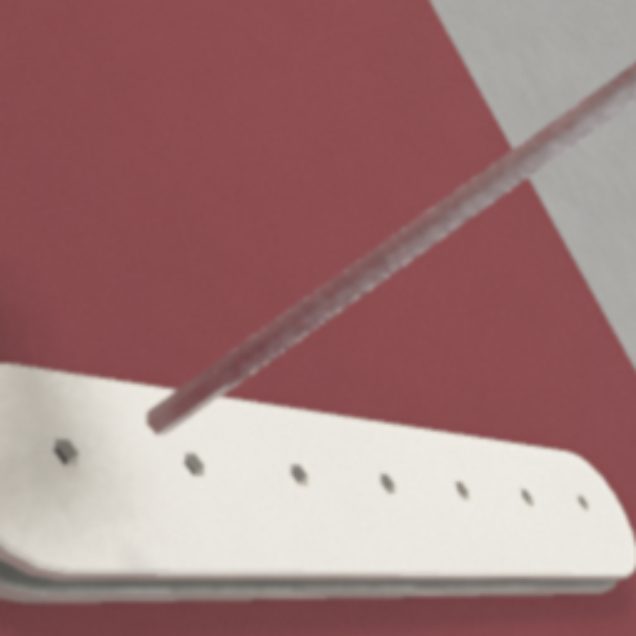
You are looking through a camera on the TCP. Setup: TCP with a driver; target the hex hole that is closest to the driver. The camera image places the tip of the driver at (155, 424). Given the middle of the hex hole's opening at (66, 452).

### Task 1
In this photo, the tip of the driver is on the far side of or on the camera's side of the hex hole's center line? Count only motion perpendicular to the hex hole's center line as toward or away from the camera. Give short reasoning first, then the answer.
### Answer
Tip at (155, 424), hex hole at (66, 452)
Gap along the axis ≈ 11.3 mm
Pushed straight in, it lands at (75, 480)
Its miss has a component of 9.7 px towards the camera
Scale that way ≈ 5.59 px/mm
Offset = 9.7 / 5.59 = 1.7 mm
Final answer: camera's side

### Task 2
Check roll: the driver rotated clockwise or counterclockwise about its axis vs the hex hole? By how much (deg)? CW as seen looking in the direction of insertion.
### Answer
Hard to tell from this view: somewhere between 15° clockwise and 15° counterclockwise. A closer look or another angle would help.

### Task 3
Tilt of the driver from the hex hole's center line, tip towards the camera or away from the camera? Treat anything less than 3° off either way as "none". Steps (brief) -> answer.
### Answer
Tip at (155, 424)
50 mm back along its center line: (506, 173)
If it were straight, that would be at (506, 173)
The difference has a component of 0.0 px towards the camera
At about 2.68 px/mm, that's 0.0 / 2.68 = 0.0 mm
Its tail end leans asin(0.0 / 50) = 0° that way
Final answer: none
